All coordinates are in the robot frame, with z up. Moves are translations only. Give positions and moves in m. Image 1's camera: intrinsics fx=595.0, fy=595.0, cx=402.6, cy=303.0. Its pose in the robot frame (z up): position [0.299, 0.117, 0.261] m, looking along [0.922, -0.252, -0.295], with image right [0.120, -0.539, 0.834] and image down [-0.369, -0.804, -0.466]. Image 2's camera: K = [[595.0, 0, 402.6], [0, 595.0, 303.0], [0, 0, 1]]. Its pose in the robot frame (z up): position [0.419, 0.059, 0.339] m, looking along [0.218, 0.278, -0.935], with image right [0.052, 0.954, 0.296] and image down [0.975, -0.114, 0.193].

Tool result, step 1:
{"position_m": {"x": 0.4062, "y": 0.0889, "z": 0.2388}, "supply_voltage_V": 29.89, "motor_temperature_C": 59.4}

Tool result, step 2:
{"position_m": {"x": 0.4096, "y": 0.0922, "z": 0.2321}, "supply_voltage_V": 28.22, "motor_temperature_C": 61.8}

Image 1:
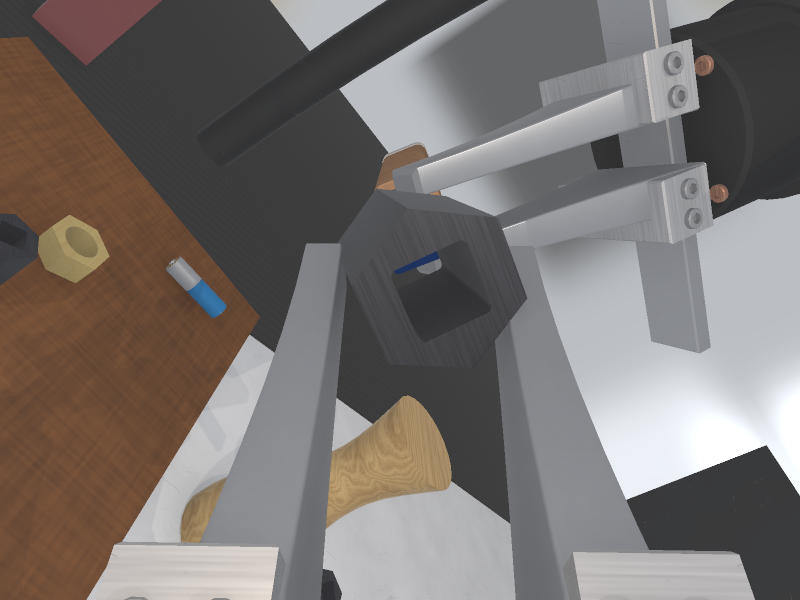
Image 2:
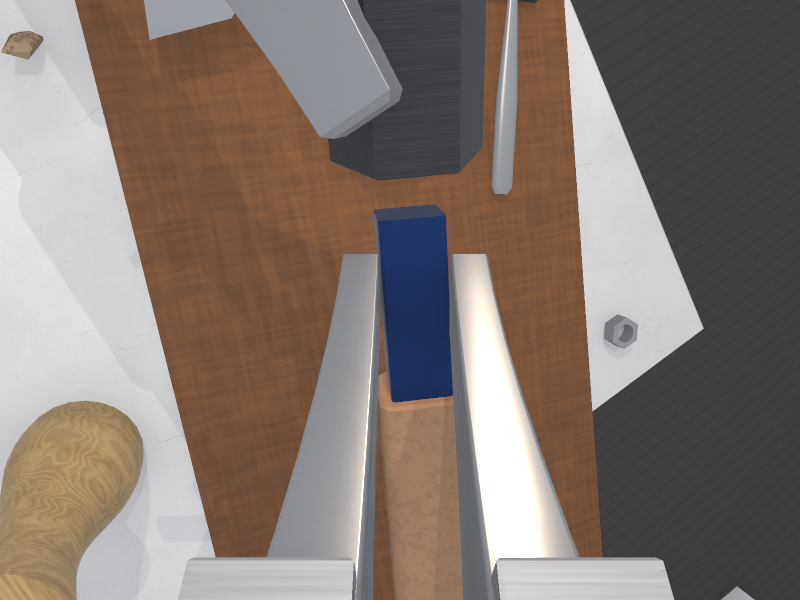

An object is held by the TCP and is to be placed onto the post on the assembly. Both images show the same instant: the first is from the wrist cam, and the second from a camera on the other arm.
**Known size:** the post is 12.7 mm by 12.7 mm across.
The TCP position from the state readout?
{"x": 0.4096, "y": 0.0922, "z": 0.2321}
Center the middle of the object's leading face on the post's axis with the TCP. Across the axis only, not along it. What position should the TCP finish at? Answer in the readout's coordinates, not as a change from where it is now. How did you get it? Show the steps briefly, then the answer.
Now at {"x": 0.4096, "y": 0.0922, "z": 0.2321}
Move by {"x": 0.0002, "y": -0.0009, "z": 0.0013}
x: 0.4096 + 0.0002 = 0.4098
y: 0.0922 - 0.0009 = 0.0913
z: 0.2321 + 0.0013 = 0.2334
So: {"x": 0.4098, "y": 0.0913, "z": 0.2334}
